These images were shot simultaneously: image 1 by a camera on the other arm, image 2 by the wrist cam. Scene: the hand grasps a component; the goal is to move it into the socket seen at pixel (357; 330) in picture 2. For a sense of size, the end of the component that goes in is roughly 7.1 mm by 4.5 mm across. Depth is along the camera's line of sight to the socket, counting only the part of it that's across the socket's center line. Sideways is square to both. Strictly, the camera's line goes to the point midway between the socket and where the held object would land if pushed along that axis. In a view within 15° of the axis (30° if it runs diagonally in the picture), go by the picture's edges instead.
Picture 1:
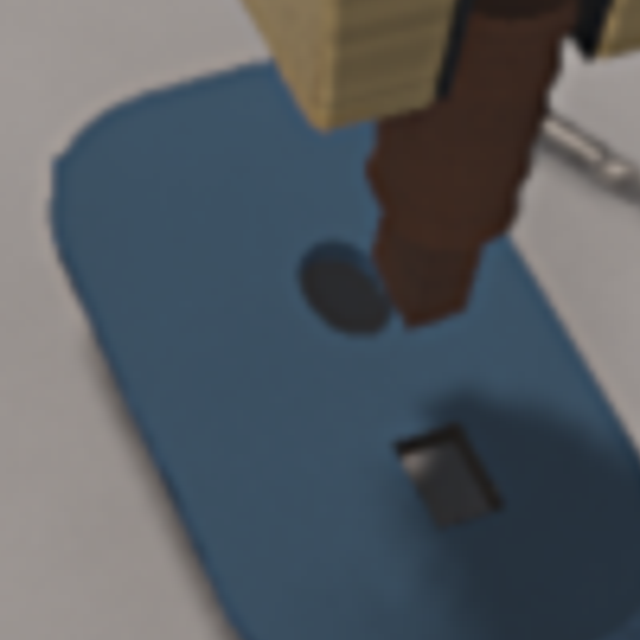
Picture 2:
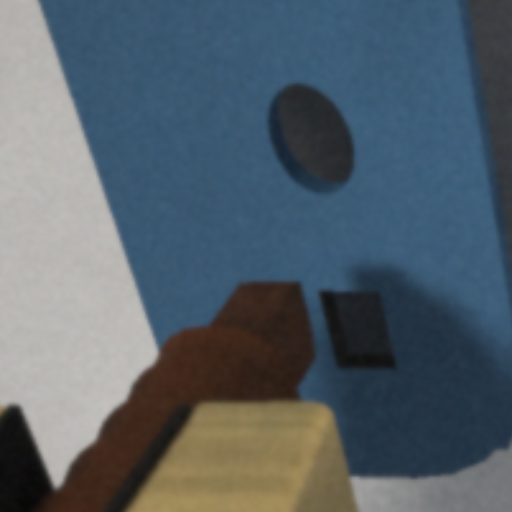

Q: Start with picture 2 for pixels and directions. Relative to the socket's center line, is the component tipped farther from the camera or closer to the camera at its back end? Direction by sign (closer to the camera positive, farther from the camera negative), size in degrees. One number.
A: 2
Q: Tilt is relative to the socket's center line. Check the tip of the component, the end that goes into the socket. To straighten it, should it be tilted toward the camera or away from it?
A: Toward the camera
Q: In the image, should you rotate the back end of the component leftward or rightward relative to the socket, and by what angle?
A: Leftward, 2°
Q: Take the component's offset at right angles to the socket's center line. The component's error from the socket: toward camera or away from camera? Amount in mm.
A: Toward camera, 6.4 mm.
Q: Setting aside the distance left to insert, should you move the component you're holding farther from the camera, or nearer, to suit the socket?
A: Farther
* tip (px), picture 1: (411, 306)
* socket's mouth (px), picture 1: (448, 474)
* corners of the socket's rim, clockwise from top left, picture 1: (394, 443), (457, 423), (503, 506), (439, 526)
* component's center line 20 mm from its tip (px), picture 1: (457, 131)
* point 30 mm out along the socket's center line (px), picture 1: (504, 231)
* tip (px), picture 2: (290, 303)
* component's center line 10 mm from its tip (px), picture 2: (249, 364)
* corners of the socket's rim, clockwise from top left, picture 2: (320, 292), (377, 293), (394, 367), (339, 366)
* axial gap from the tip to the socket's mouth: 10.6 mm
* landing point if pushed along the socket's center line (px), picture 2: (333, 246)
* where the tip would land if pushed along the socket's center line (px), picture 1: (396, 387)
